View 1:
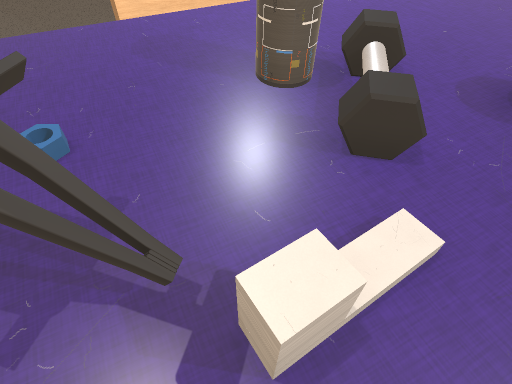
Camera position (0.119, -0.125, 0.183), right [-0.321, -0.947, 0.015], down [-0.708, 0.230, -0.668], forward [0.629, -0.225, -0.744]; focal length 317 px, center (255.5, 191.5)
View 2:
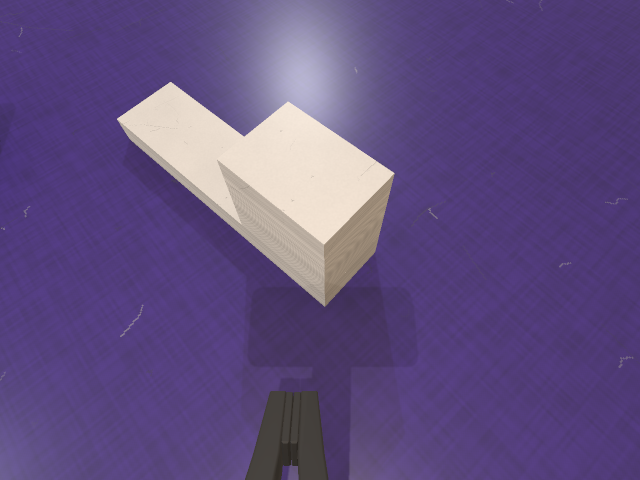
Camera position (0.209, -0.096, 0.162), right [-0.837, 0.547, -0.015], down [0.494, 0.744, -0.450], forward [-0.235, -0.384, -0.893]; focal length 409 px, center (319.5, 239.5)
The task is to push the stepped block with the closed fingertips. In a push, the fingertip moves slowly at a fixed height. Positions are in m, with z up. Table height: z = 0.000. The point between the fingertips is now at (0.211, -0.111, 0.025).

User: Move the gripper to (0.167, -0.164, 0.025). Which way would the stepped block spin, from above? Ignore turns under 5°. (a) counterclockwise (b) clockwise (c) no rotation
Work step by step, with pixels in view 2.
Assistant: The push goes from (294, 402) to (319, 213).
In view 2, it goes mostly up.
The center of mass is at (270, 191). Projected to the push's height, it's at (269, 187).
The push's line passes right of the center of mass.
Pushing up, right of the center of mass, turns it counterclockwise.
Answer: a

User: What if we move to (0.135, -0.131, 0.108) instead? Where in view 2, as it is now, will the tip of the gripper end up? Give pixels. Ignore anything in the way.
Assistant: (544, 38)

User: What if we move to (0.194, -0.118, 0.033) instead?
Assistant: (327, 348)
